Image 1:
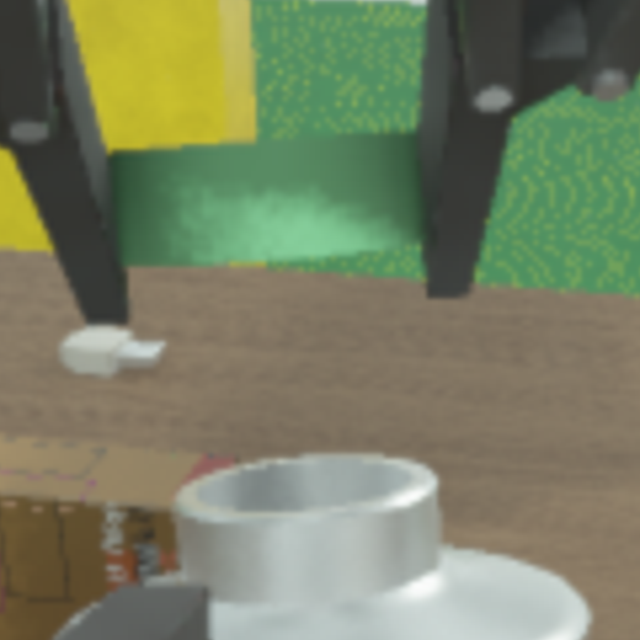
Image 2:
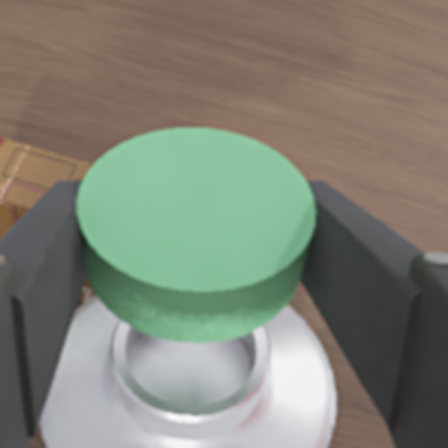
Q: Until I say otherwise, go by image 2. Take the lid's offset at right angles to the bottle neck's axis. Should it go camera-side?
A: Yes.

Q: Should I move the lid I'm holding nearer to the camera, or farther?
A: I should move it nearer.

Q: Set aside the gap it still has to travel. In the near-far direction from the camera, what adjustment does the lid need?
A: Move it nearer the camera.

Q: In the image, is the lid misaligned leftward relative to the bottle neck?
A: Yes

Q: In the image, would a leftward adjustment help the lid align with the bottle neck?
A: No

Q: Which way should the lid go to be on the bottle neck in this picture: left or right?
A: right

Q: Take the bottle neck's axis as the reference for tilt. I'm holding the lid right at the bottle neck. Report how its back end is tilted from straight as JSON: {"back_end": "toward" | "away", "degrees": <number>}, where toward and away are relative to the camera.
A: {"back_end": "away", "degrees": 3}
